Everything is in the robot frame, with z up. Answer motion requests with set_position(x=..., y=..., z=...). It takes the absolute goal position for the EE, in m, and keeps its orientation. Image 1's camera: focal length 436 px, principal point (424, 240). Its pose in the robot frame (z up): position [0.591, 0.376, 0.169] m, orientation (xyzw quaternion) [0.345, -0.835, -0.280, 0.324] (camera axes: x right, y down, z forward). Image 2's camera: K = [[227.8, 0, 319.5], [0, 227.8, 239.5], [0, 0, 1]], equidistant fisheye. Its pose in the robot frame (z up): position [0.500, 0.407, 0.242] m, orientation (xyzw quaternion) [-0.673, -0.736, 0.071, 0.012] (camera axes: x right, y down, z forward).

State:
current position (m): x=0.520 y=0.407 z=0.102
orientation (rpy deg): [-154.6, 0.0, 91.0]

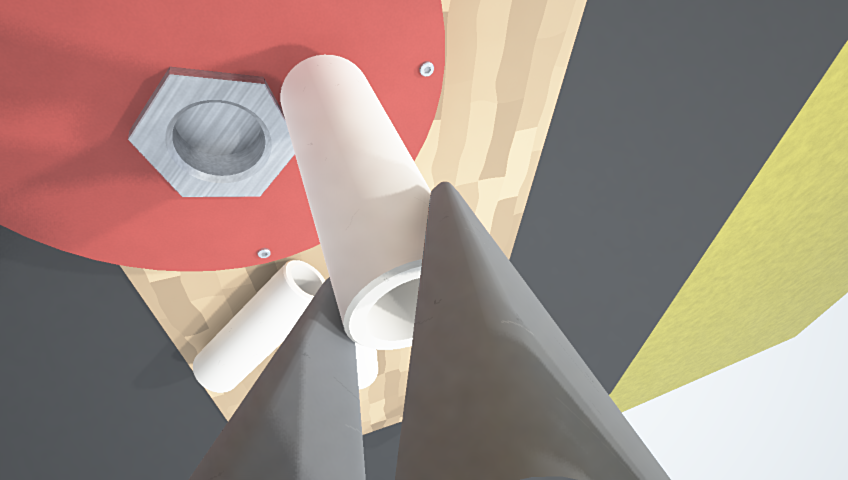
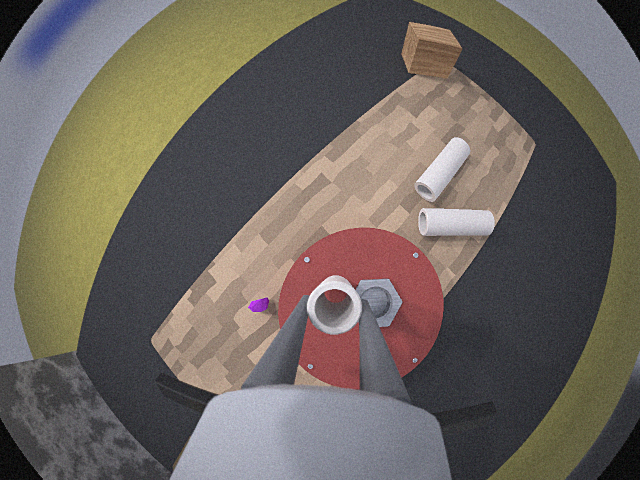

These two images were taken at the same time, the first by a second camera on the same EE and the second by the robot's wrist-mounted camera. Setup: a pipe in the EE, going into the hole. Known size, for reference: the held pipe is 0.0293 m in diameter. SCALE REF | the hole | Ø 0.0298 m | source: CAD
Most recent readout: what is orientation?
[-154.6, 0.0, 91.0]

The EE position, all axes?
x=0.520 y=0.407 z=0.102
